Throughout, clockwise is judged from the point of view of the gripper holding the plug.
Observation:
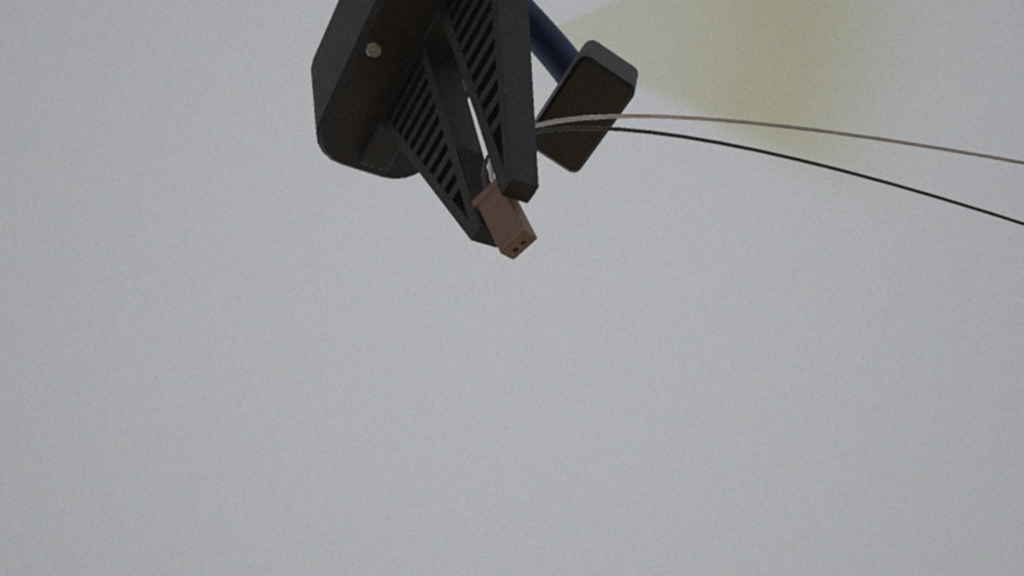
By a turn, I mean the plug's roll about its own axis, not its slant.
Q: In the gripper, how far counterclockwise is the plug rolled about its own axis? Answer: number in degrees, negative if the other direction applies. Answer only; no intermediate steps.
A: +17

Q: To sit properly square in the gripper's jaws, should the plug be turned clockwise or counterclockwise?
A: Clockwise

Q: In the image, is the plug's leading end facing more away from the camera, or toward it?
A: Toward
